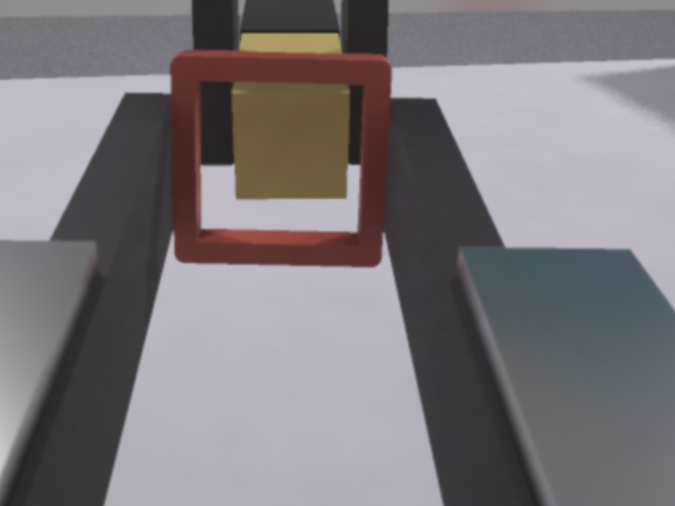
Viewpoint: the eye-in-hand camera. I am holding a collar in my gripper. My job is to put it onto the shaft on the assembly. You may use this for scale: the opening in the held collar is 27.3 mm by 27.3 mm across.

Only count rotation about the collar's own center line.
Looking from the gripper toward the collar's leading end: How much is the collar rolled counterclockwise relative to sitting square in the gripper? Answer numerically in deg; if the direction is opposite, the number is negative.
-0.1
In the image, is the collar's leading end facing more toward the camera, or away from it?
Away
